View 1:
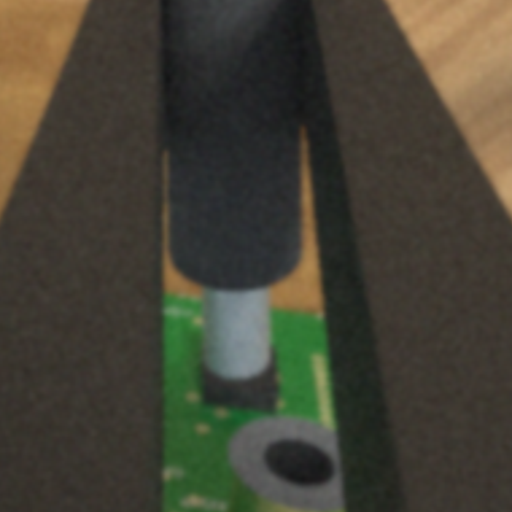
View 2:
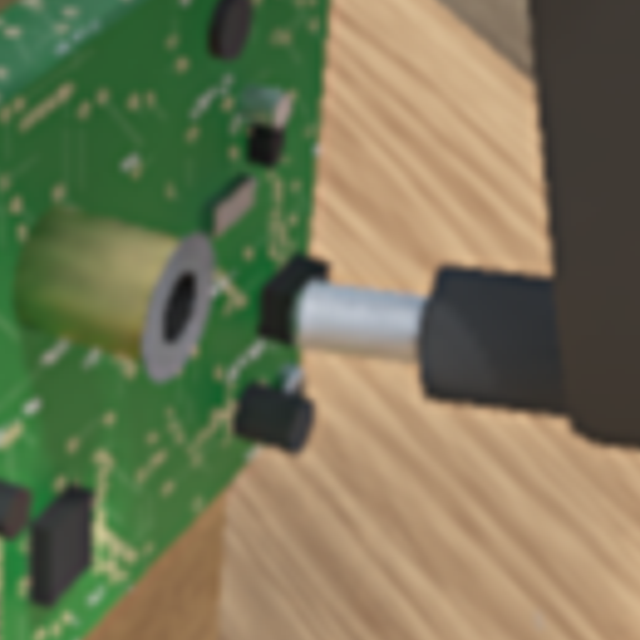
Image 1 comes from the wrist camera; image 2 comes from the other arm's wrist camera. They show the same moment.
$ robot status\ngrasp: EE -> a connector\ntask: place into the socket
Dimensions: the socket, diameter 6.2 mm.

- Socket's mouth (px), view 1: (299, 462)
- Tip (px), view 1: (236, 363)
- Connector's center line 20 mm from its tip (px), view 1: (234, 153)
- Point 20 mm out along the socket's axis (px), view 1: (343, 249)
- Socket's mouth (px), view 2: (179, 307)
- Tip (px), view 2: (298, 314)
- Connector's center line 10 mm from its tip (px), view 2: (422, 330)
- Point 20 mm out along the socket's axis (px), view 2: (414, 378)
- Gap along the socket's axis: 0.0073 m
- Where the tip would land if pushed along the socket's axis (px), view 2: (215, 290)
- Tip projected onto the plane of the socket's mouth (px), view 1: (221, 440)

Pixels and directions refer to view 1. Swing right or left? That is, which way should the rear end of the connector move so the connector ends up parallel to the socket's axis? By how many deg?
10° right

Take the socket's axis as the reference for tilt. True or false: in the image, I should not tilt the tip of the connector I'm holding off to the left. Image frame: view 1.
False

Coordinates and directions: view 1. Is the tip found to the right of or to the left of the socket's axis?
Left

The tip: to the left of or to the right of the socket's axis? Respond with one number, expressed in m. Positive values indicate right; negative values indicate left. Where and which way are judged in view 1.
-0.0067

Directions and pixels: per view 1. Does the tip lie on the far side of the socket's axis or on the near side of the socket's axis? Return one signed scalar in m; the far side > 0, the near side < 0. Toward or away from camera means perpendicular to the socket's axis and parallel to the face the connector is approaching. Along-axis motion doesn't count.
0.0004

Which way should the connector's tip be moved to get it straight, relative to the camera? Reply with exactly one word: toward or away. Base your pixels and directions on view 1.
toward

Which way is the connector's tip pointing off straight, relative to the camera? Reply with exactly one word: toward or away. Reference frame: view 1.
away

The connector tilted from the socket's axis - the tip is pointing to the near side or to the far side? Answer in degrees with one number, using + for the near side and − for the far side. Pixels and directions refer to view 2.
7

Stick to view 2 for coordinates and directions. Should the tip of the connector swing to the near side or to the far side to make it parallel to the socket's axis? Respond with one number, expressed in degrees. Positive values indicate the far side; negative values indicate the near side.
7
